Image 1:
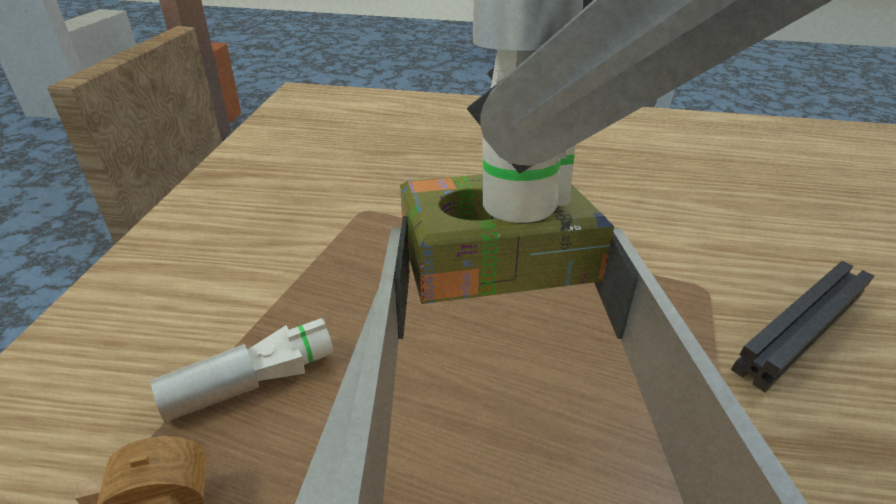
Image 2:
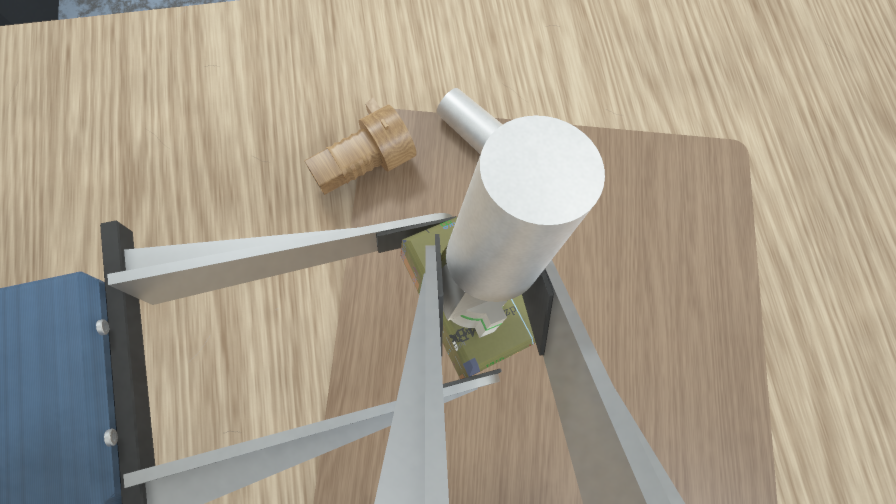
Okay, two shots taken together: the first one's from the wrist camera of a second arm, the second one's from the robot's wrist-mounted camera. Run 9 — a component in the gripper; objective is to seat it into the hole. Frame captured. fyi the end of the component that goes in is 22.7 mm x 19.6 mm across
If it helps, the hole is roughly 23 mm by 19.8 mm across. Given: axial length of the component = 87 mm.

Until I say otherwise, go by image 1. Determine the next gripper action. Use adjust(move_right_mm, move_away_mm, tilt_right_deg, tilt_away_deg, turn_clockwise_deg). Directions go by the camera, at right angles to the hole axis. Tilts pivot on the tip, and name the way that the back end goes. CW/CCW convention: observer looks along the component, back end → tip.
adjust(-11.9, 1.5, 2, 1, -3)
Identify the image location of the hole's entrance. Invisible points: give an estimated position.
[475, 203]
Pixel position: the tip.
[519, 205]
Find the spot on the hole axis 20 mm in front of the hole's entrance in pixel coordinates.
[477, 131]
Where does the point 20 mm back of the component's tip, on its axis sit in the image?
[522, 133]
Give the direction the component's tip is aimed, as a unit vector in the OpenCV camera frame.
[0.04, 0.85, 0.53]
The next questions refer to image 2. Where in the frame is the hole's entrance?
[468, 265]
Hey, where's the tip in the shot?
[469, 299]
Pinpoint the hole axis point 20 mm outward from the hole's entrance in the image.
[479, 245]
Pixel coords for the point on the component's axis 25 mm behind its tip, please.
[482, 276]
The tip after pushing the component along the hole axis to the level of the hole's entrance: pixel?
[469, 299]
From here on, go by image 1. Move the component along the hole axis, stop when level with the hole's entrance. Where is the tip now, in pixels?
[519, 207]
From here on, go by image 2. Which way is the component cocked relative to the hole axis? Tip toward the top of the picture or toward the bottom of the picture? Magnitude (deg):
2° down
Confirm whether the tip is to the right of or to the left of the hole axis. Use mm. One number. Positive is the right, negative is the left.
0.2
